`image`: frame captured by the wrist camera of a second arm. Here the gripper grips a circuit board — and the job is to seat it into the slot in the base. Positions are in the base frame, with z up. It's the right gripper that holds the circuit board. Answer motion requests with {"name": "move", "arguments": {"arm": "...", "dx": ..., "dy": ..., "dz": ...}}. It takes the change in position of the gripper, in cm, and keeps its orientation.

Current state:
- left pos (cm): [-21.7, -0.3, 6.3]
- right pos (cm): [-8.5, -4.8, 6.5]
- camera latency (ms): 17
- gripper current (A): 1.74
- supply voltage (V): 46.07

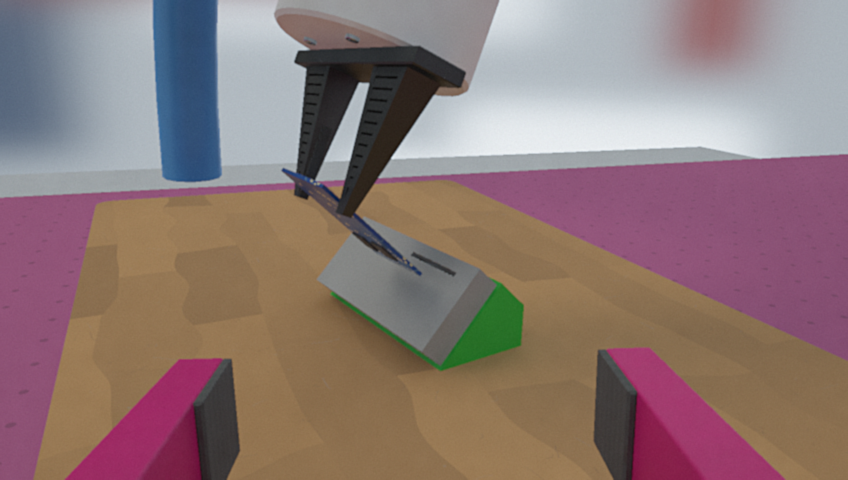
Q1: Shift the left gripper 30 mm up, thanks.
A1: {"name": "move", "arguments": {"arm": "left", "dx": 0.0, "dy": 0.0, "dz": 3.0}}
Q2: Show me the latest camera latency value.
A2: 17 ms
